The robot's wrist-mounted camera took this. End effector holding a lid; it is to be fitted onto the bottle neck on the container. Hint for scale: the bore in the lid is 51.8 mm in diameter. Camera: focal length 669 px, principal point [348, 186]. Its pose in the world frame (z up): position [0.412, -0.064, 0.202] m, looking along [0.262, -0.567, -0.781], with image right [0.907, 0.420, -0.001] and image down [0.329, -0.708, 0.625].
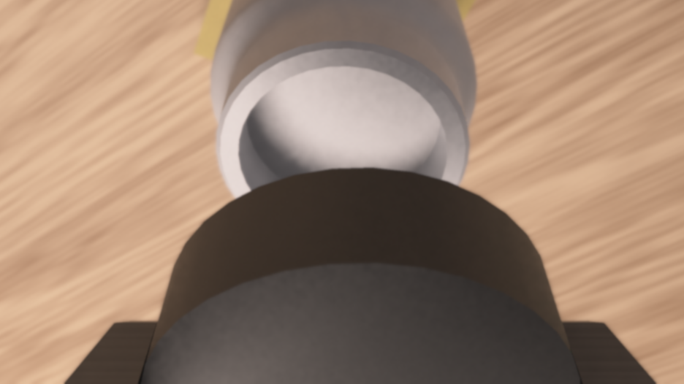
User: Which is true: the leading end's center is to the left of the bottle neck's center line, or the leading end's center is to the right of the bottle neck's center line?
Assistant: right

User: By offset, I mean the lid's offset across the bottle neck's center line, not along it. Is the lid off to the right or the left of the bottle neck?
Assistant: It's off to the right.

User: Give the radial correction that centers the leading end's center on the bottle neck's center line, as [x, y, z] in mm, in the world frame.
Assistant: [-1.9, -2.2, 0.0]

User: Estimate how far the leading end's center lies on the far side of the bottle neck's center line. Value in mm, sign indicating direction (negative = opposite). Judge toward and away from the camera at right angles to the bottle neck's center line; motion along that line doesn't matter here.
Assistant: -1.2

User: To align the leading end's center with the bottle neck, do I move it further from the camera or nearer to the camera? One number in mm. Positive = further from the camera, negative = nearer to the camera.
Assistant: 1.2

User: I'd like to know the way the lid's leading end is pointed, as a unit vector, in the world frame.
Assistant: [0.00, 0.00, -1.00]

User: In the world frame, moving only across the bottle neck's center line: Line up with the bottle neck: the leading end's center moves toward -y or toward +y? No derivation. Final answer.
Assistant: -y

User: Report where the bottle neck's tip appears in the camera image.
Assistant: [342, 159]

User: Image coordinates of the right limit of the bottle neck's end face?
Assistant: [464, 159]

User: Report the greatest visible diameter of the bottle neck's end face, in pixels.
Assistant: 244

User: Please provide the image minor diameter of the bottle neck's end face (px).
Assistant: 198

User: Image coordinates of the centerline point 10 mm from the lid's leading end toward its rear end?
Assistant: [359, 371]

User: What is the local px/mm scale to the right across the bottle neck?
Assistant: 5.0

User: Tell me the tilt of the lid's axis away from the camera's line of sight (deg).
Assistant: 50

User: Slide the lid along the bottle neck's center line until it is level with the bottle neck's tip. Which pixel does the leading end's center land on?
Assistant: [356, 154]
